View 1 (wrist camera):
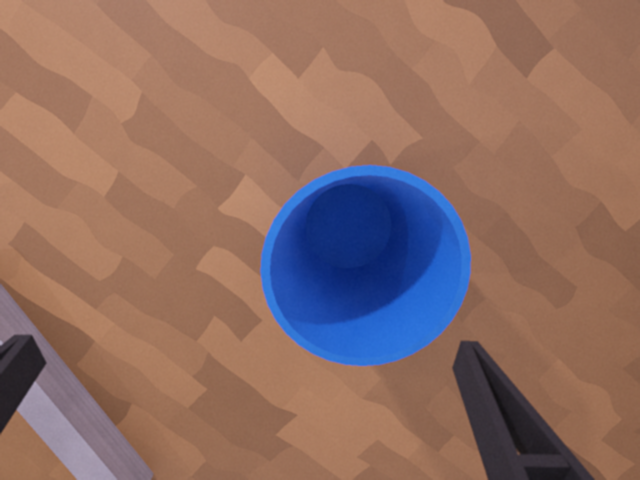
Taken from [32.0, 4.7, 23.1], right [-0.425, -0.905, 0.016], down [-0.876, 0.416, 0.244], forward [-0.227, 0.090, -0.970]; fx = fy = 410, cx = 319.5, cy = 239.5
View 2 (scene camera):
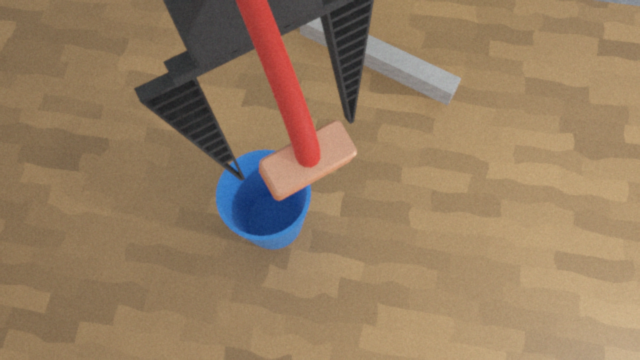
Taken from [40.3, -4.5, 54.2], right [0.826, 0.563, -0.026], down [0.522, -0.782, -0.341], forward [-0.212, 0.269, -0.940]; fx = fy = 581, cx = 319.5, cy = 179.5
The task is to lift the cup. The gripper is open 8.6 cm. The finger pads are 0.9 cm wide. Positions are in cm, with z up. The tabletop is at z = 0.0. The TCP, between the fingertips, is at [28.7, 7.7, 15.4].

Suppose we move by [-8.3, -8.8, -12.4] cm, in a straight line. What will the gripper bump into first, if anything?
The cup

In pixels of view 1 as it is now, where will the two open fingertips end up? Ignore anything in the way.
[426, 294] and [587, 296]

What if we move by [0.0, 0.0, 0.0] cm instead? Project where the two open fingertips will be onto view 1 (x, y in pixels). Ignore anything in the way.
[38, 347] and [455, 352]

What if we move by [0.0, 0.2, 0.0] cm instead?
[29, 353] and [445, 359]

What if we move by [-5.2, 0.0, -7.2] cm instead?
[229, 363] and [440, 366]

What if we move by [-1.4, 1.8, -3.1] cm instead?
[85, 358] and [379, 362]

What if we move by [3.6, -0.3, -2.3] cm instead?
[23, 171] and [383, 179]
